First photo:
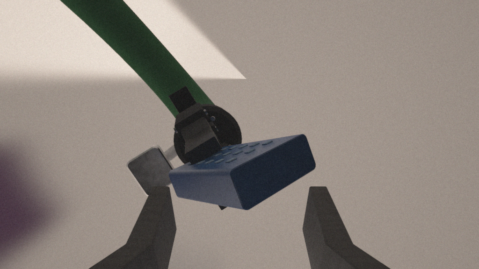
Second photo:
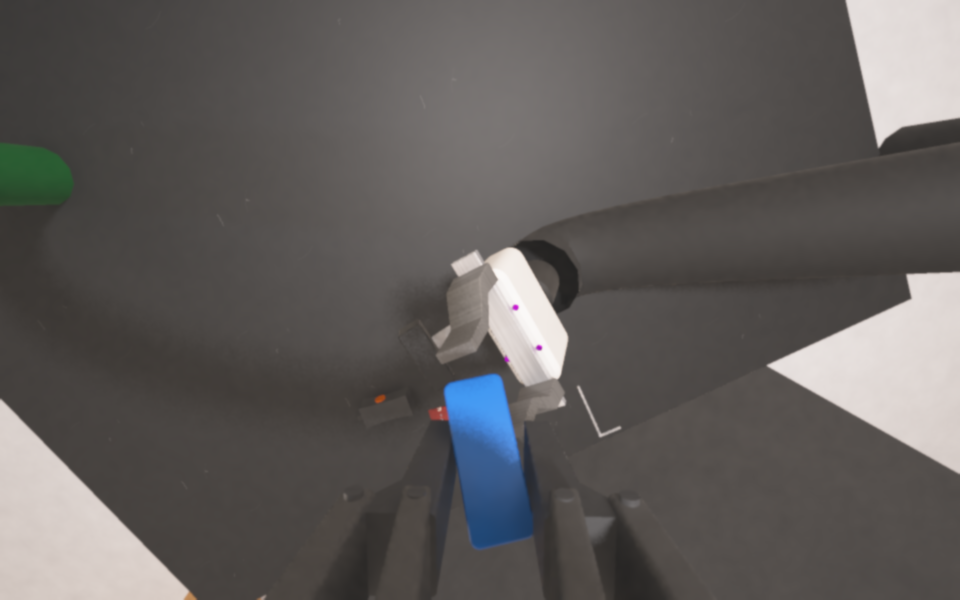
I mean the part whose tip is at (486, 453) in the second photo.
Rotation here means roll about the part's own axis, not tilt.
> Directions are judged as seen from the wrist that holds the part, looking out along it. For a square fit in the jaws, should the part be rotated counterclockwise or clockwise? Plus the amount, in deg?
clockwise, 12°
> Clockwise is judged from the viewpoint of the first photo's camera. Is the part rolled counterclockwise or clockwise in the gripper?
clockwise
